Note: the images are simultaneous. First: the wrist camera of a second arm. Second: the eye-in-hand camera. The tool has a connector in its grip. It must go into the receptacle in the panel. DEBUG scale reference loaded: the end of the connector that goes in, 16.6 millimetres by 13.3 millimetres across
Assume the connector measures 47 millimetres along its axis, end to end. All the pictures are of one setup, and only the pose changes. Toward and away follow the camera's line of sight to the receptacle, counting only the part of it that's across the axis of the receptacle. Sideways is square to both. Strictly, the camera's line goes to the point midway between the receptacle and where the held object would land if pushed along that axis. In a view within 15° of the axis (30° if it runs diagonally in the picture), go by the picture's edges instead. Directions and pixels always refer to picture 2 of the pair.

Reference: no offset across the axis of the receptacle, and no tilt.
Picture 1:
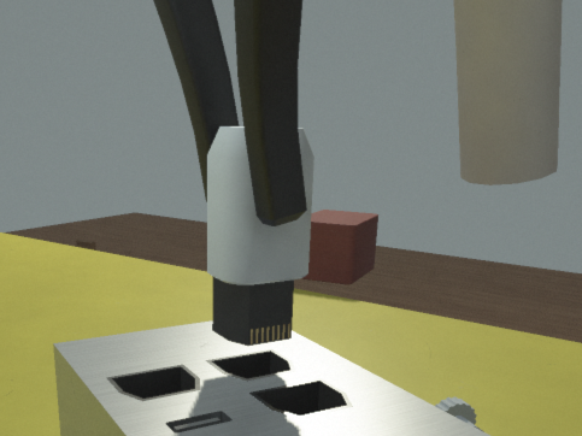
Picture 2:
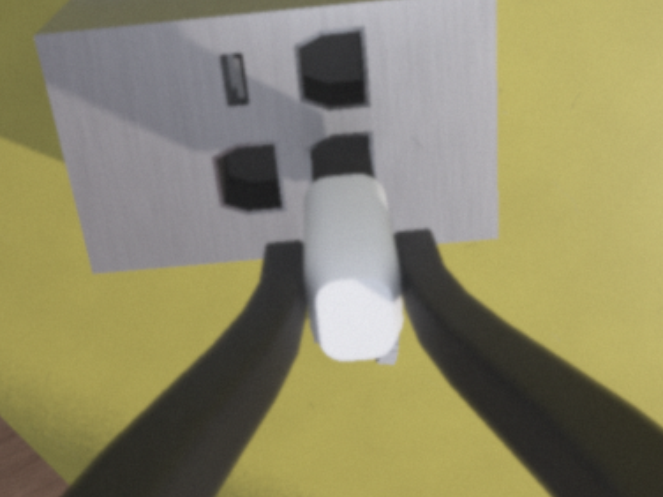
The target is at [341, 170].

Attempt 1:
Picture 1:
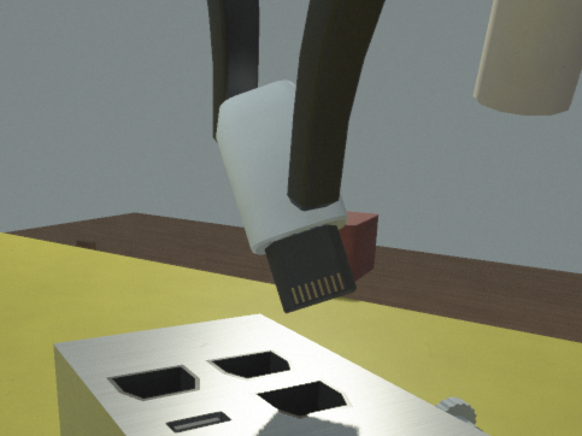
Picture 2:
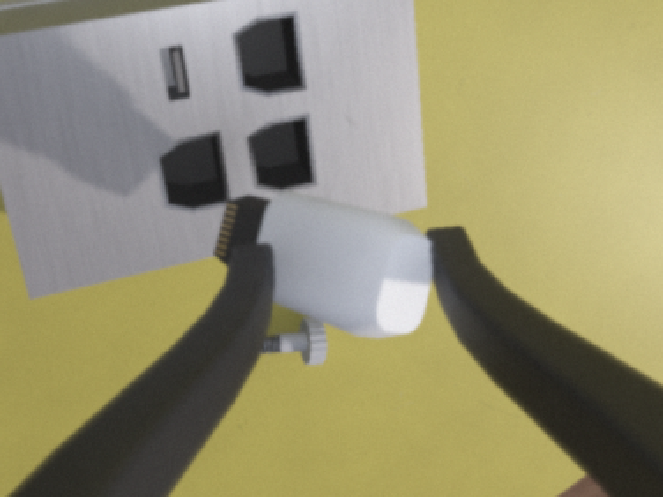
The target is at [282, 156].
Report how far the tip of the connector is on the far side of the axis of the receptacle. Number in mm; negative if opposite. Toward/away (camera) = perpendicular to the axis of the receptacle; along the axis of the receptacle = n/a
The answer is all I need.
3
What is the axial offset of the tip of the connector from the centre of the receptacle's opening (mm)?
19

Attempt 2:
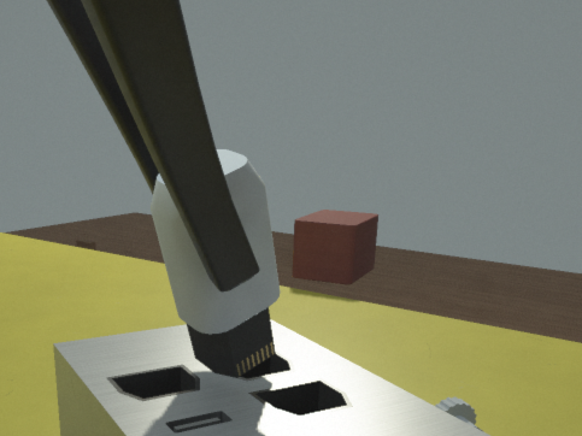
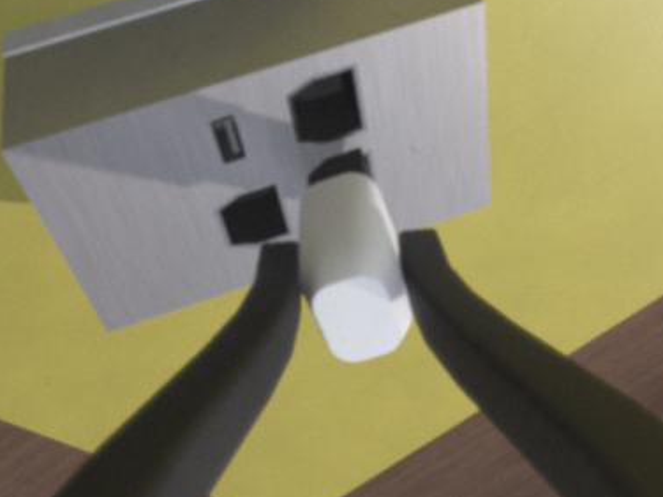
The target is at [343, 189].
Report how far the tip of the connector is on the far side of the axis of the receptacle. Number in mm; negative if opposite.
-5
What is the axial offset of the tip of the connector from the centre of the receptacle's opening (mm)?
4

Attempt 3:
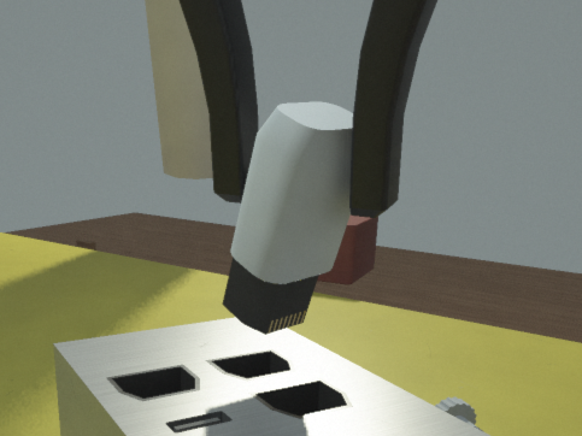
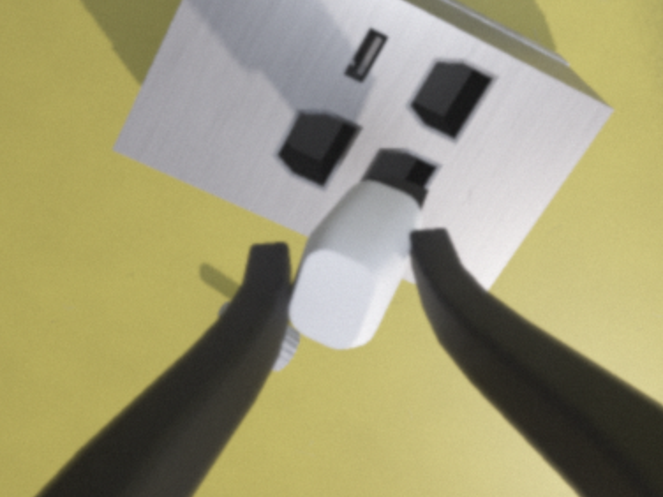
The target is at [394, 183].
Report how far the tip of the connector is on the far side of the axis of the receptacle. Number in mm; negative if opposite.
-1
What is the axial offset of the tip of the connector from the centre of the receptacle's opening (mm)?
14

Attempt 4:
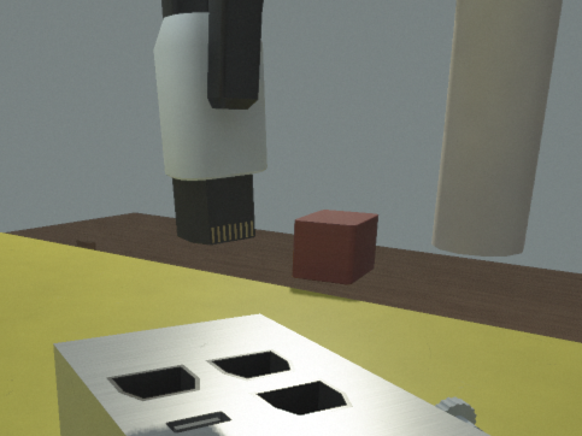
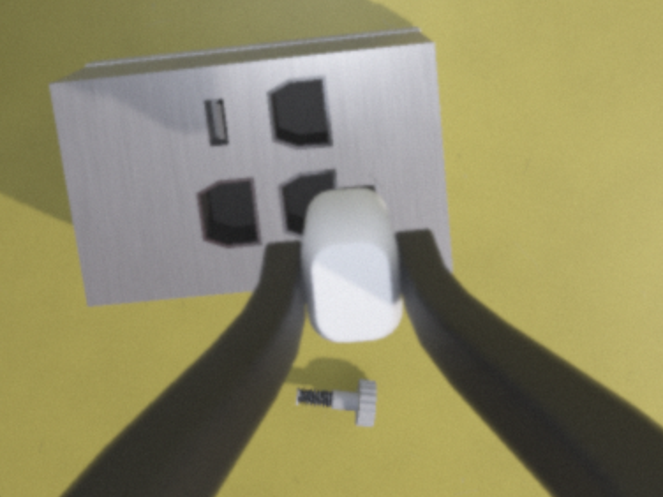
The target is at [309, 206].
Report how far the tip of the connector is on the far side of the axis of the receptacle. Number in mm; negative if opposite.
-6
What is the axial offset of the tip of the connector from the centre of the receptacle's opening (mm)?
30
